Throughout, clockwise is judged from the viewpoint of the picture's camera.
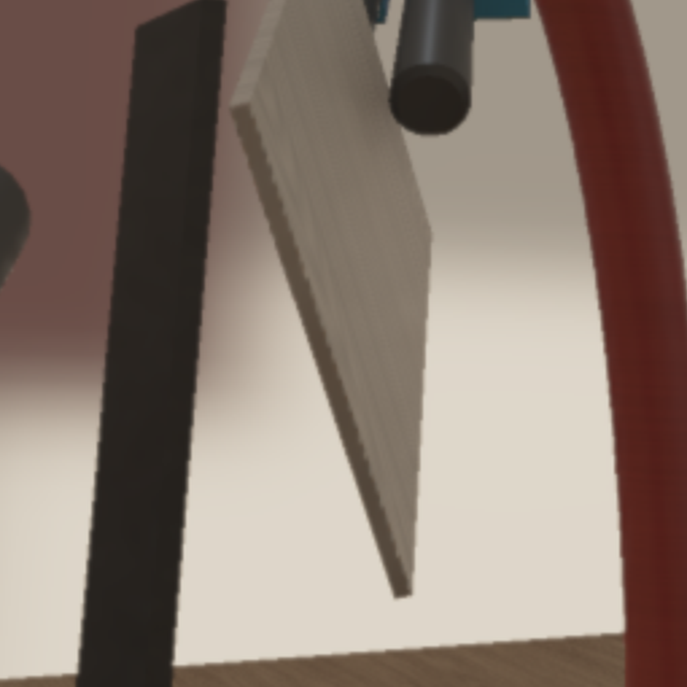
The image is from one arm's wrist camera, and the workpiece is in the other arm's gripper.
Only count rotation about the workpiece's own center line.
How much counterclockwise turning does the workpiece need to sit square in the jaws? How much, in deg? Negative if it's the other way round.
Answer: -12
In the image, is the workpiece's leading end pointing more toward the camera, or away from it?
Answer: Toward
